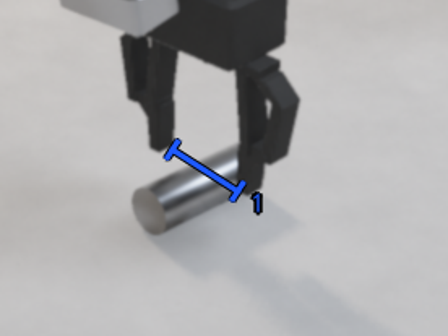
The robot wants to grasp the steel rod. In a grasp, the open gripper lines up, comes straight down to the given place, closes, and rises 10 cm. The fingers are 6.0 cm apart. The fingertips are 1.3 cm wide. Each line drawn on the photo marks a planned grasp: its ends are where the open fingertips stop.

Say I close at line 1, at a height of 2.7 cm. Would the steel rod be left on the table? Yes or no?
Yes
